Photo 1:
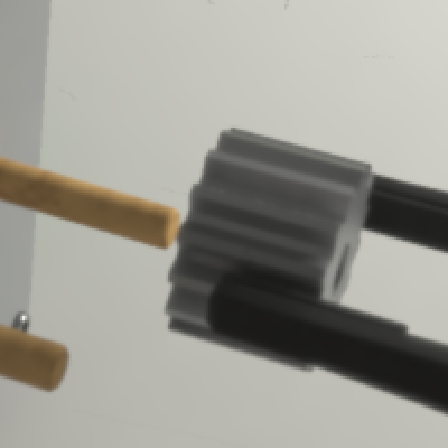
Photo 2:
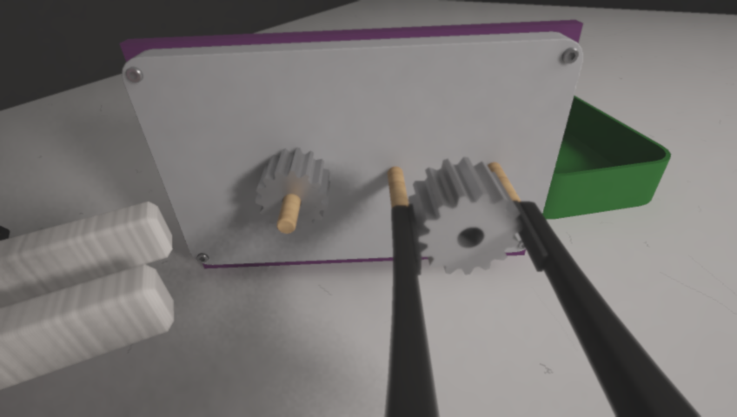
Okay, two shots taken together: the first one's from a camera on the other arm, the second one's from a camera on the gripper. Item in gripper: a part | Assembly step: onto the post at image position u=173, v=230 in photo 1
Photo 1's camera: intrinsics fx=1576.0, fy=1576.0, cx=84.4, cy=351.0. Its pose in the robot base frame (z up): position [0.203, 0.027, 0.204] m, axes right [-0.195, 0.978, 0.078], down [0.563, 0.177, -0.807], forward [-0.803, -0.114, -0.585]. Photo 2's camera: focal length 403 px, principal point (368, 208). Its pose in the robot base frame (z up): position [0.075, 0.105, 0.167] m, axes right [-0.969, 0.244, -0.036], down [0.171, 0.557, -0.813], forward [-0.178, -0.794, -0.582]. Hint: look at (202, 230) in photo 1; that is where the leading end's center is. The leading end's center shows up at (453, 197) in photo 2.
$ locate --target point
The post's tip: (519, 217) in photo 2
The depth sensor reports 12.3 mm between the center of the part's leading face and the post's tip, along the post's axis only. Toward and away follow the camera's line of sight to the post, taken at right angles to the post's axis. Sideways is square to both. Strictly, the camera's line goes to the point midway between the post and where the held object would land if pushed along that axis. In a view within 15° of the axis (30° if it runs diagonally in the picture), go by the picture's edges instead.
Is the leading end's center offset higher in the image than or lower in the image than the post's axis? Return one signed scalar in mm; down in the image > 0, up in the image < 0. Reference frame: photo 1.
-1.1
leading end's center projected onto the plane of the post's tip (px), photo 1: (114, 204)
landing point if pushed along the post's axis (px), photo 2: (446, 175)
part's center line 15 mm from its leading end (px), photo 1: (314, 262)
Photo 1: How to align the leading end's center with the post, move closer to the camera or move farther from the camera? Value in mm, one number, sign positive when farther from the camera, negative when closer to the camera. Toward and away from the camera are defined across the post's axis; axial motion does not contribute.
32.0
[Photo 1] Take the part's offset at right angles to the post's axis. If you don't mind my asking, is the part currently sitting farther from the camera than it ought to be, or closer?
closer
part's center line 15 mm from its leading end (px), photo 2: (467, 229)
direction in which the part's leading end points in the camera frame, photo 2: [-0.06, -0.59, 0.81]
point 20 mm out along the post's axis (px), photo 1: (300, 267)
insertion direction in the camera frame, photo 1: [-0.91, -0.30, 0.29]
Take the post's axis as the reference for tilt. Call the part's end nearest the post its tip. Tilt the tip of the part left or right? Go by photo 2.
Right
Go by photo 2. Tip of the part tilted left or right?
Left
